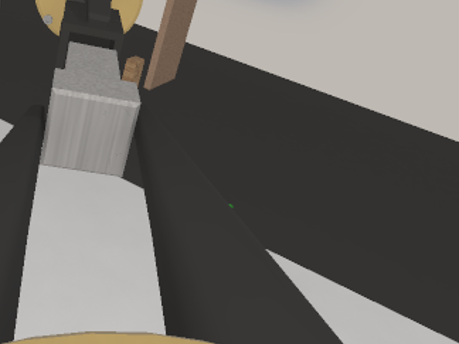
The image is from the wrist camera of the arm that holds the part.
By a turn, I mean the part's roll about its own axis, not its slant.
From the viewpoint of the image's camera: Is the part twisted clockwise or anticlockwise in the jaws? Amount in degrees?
11 degrees clockwise
